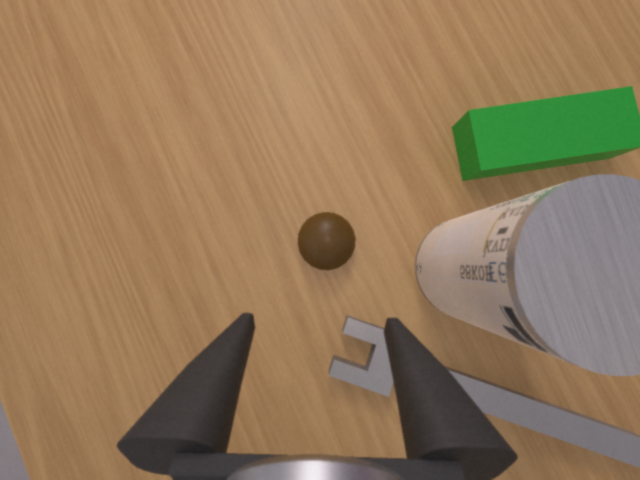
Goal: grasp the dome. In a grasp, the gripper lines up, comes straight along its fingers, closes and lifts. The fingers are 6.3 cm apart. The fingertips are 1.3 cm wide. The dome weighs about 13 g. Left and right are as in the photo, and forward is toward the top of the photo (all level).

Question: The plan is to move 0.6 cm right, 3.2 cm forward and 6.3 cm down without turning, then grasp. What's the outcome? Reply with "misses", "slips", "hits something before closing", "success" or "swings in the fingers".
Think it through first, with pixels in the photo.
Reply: Open fingertips: [283, 256] and [372, 259]
Their height above the table: 1.1 cm
Way in: clear.
The fingers overlap it by 0.6 cm from their tips.
They meet a corner or a slope.
That's too steep for friction to hold.
Answer: slips
